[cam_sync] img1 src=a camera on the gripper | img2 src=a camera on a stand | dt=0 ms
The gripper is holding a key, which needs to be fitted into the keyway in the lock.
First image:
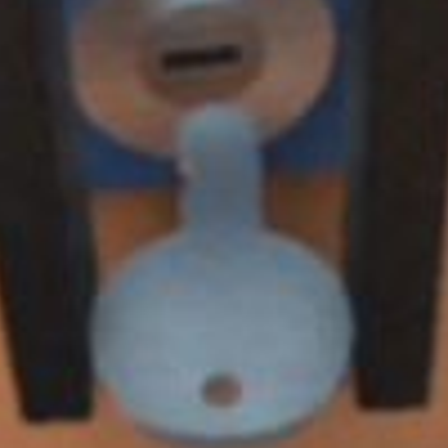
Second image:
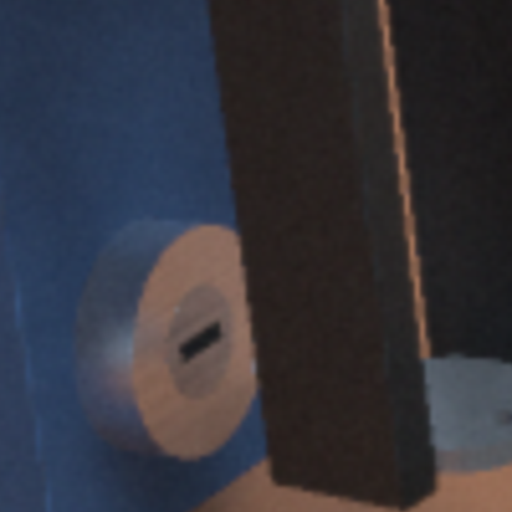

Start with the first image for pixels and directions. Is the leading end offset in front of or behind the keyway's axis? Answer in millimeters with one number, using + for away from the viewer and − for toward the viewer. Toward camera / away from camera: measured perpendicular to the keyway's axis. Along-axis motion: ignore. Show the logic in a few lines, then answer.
The first image: leading end at (216, 112), keyway at (201, 57)
The second image: leading end at (259, 355), keyway at (200, 341)
Let g be the gap along the axis, d the offset away from the first image's camera, and s the offset to the right in the first image
s ≈ 0.6 mm
In the first image it looks 6.1 mm out along the axis: 0.61 g + 0.79 d = 6.1
In the second image it looks 0.7 mm across the axis (down is positive): 0.85 d - 0.52 s = 0.7
Solving: g = 8.5 mm, d = 1.2 mm
Final answer: +1.2

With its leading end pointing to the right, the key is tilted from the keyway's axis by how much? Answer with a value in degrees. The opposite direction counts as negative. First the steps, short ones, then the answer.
Leading end at (216, 112)
30 mm back along its center line: (220, 330)
If it were straight, that would be at (250, 307)
The difference has a component of 33.4 px to the left
At about 10.22 px/mm, that's 33.4 / 10.22 = 3.3 mm
Its tail end leans asin(3.3 / 30) = 6° that way, so its leading end points to the right
Final answer: +6

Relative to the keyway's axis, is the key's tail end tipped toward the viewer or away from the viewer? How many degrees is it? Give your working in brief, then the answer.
Leading end at (216, 112)
30 mm back along its center line: (220, 330)
If it were straight, that would be at (250, 307)
The difference has a component of 19.3 px away from the viewer
At about 6.97 px/mm, that's 19.3 / 6.97 = 2.8 mm
Its tail end leans asin(2.8 / 30) = 5° that way, so its leading end points toward the viewer
Final answer: Away, 5 deg
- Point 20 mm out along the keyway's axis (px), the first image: (221, 174)
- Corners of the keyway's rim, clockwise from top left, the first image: (160, 52), (241, 43), (242, 62), (162, 70)
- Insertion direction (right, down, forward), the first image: [-0.08, -0.74, 0.67]
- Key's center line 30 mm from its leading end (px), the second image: (447, 412)
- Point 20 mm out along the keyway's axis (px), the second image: (331, 358)
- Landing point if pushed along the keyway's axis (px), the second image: (204, 347)
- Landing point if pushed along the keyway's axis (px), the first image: (208, 64)
